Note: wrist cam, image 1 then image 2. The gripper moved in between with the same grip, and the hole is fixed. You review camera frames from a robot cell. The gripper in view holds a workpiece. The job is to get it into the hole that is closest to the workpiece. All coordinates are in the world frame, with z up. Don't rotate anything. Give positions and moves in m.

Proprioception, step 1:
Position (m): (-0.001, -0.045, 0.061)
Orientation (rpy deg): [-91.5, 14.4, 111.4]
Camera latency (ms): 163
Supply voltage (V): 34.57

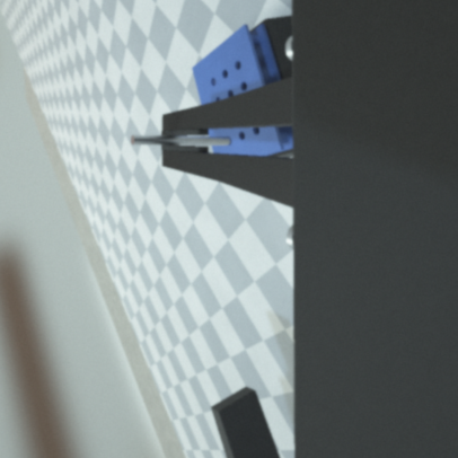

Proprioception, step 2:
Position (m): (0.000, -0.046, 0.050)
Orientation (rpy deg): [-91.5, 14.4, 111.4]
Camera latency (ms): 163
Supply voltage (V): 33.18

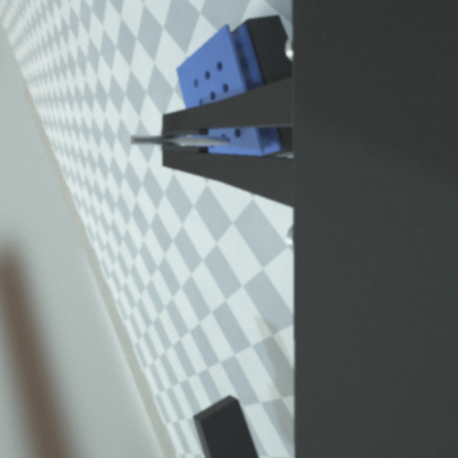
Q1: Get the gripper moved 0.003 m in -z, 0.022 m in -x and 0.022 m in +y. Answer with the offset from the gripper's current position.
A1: (-0.022, 0.022, -0.003)
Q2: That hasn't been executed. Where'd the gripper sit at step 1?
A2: (-0.001, -0.045, 0.061)
